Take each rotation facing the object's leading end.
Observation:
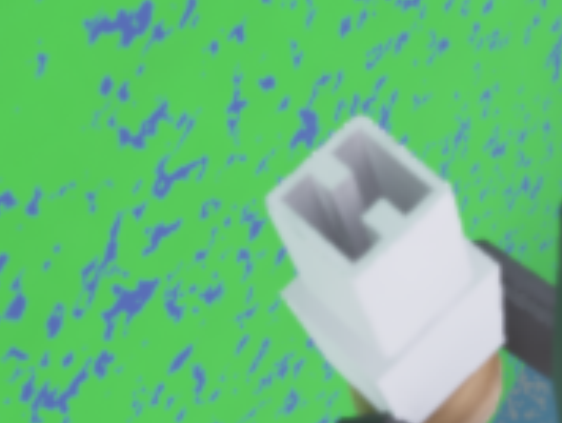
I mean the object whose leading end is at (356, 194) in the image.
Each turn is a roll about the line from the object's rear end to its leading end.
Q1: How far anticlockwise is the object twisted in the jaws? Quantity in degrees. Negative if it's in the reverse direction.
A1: -18
